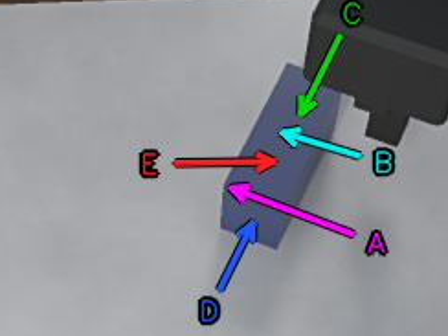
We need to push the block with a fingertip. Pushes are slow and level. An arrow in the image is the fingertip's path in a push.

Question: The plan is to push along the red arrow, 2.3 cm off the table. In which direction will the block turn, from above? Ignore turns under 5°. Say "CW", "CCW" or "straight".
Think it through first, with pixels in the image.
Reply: The push goes from [176, 163] to [272, 161].
In the image, it goes mostly right.
The center of mass is at [282, 155]. Projected to the push's height, it's at [283, 149].
The push's line passes below the center of mass.
Pushing right, below the center of mass, turns it counterclockwise.
Answer: CCW
